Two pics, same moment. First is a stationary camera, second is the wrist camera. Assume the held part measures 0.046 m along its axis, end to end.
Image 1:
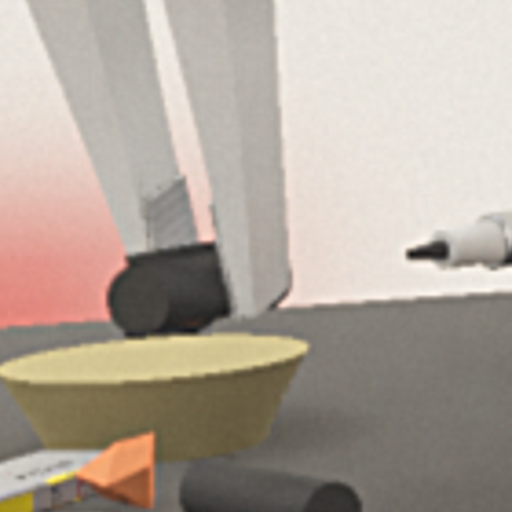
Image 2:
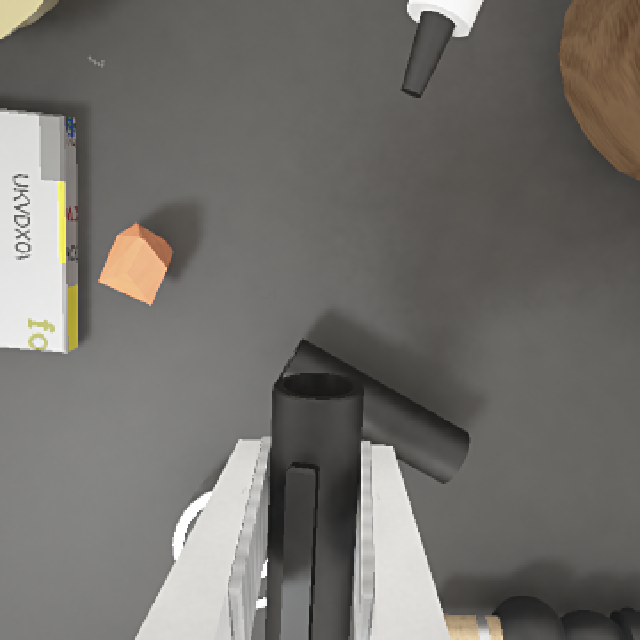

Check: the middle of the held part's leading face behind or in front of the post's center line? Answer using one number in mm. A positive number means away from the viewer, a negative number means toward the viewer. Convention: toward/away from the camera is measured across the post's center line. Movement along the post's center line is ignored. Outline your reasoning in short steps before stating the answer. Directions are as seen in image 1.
Image 1: leading end at [264, 276], post at [409, 255]
Image 2: leading end at [318, 385], post at [411, 93]
Let g be the gap along the axis, d the offset away from image 1's camera, and s the offset downward in image 1
s ≈ -0.6 mm
In image 1 it looks 30.1 mm out along the axis: 0.72 g + 0.69 d = 30.1
In image 2 it looks 2.3 mm across the axis (right is positive): -0.99 d + 0.12 s = 2.3
Solving: g = 44.1 mm, d = -2.4 mm
Answer: -2.4
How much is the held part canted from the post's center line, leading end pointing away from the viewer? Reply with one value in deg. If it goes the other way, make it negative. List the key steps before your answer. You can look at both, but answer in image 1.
Leading end at [264, 276]
30 mm back along its center line: [184, 291]
If it were straight, that would be at [149, 295]
The difference has a component of 29.9 px toward the viewer
At about 3.33 px/mm, that's 29.9 / 3.33 = 9.0 mm
Its rear end leans asin(9.0 / 30) = 17° that way, so its leading end points away from the viewer
Answer: 17
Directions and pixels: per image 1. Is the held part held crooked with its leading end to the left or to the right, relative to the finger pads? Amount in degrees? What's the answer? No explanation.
0°
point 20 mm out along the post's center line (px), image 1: [342, 266]
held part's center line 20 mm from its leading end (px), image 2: [313, 507]
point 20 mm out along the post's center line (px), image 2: [360, 229]
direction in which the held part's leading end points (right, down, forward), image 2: [0.06, -0.99, -0.16]
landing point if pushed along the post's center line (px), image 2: [427, 98]
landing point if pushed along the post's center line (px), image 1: [417, 251]
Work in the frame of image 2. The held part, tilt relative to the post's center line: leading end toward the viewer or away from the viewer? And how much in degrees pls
1° away
